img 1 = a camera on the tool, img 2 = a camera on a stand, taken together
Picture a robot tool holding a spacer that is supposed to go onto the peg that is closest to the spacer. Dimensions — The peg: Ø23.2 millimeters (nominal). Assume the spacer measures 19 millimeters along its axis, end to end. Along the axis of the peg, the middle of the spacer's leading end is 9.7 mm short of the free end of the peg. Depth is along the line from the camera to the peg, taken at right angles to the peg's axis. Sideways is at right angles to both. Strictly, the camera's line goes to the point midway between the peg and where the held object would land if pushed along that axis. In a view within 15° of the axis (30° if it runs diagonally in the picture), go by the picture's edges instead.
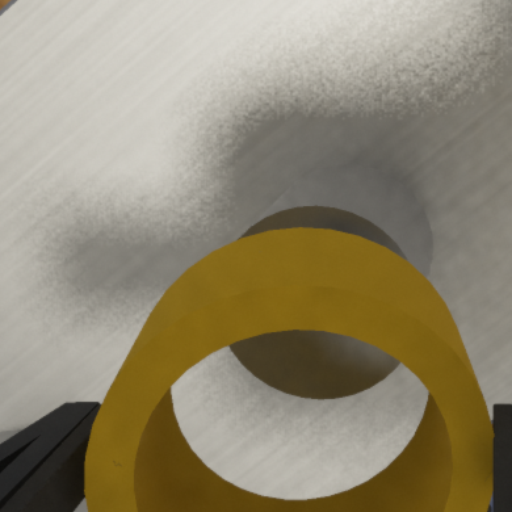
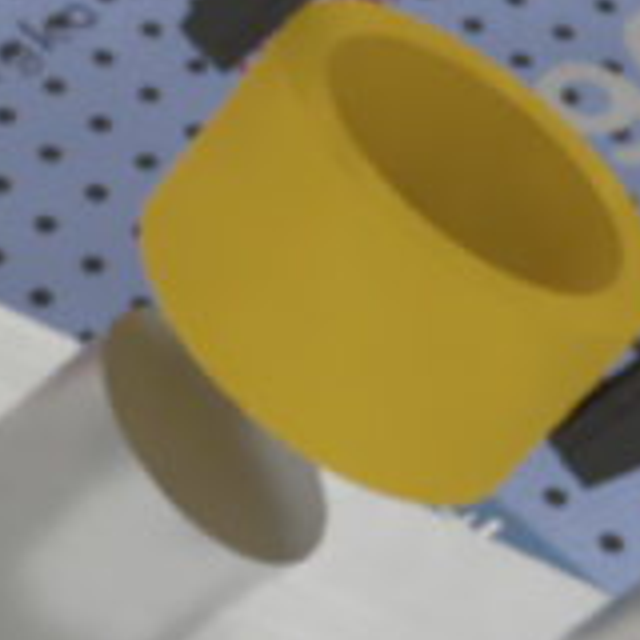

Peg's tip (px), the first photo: [318, 305]
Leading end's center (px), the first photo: [303, 384]
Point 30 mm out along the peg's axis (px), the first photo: [249, 431]
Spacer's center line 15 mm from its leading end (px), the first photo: [299, 455]
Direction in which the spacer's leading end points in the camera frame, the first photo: [-0.17, -0.22, 0.96]
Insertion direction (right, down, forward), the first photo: [0.00, -0.22, 0.98]
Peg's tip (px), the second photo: [216, 434]
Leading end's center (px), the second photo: [326, 336]
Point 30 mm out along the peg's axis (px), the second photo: [508, 203]
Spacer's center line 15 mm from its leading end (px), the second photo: [446, 196]
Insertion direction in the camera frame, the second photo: [-0.65, 0.55, 0.53]
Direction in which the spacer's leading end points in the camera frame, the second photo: [-0.53, 0.67, 0.53]
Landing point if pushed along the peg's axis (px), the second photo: [237, 406]
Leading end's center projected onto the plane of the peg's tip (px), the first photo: [320, 348]
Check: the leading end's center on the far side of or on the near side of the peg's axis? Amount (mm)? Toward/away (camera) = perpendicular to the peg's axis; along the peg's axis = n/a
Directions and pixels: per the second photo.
Far side, 5.2 mm
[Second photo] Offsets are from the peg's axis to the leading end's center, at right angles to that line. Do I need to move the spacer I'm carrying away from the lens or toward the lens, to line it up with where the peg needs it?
I need to move it toward the lens.
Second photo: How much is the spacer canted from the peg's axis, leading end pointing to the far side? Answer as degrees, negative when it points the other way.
1
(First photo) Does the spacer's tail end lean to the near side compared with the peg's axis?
Yes
